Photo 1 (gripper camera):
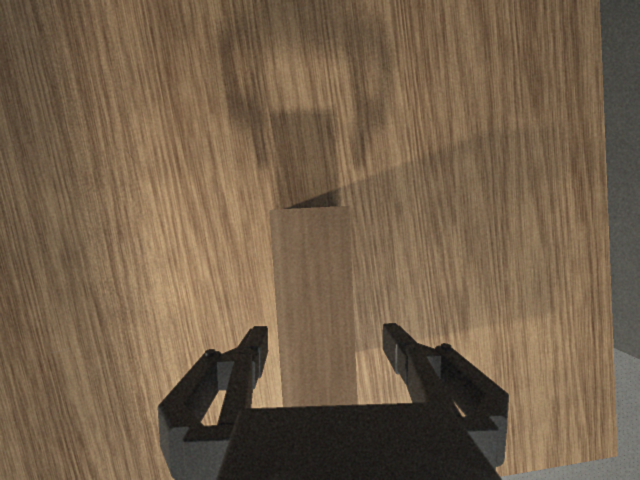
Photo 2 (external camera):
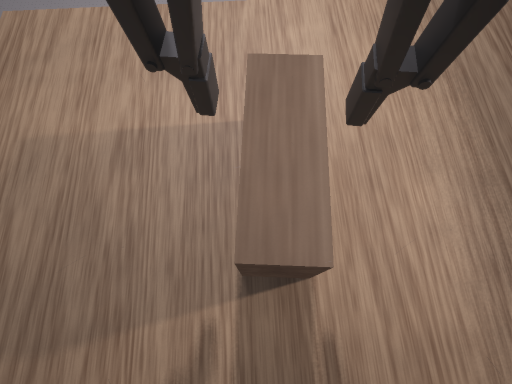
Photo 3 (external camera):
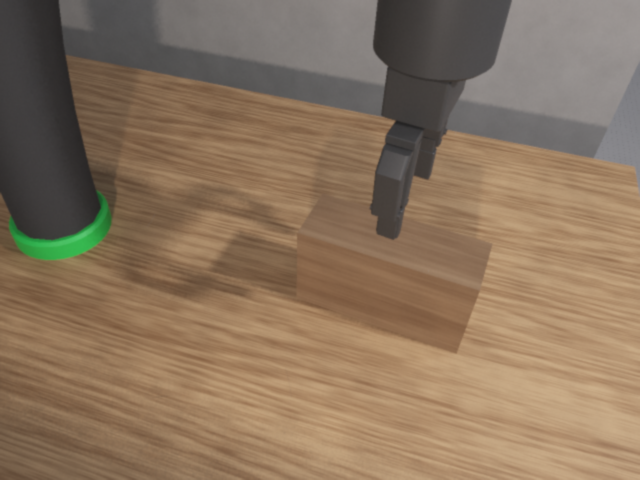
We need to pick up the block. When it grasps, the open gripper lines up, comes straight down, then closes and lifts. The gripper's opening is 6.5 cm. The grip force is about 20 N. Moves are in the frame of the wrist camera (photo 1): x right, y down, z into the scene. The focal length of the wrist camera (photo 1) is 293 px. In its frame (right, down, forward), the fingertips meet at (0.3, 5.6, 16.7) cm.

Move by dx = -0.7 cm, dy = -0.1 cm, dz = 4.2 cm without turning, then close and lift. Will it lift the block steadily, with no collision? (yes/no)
yes
